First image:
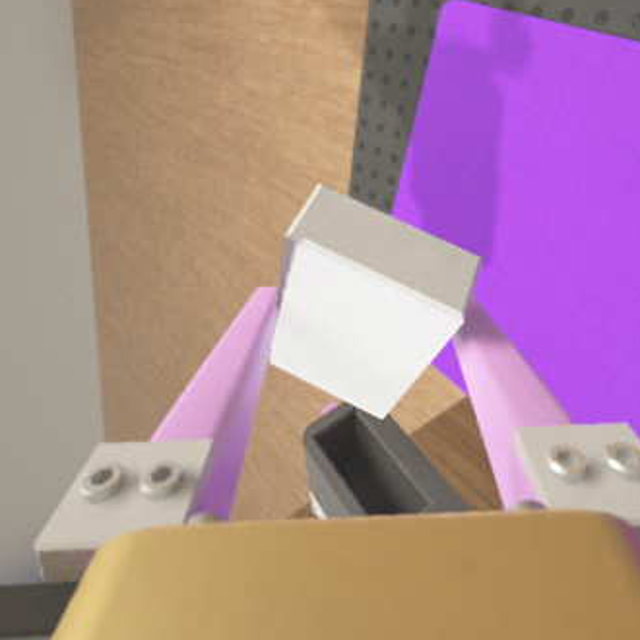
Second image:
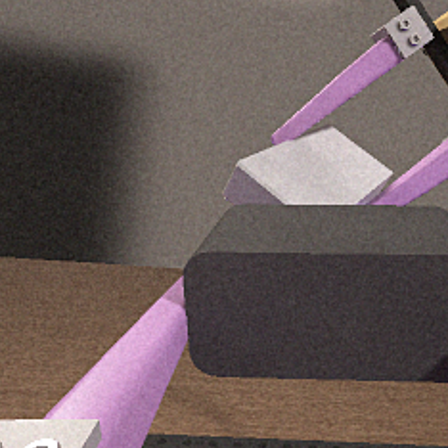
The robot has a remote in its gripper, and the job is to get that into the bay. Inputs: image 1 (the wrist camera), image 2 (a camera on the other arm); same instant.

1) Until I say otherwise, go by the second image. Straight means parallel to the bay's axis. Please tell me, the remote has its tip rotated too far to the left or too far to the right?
Too far to the left.
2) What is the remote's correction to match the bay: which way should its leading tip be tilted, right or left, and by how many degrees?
Right, 20 degrees
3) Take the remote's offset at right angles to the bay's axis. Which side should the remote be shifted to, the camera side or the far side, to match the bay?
The camera side, 7.1 mm.
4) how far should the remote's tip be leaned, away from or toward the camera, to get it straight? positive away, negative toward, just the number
-9°
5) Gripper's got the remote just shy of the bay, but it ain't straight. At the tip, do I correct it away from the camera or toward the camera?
Toward
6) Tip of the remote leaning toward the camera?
No
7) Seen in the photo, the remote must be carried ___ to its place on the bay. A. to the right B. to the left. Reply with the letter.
A
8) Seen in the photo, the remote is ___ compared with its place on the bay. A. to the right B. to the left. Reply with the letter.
B
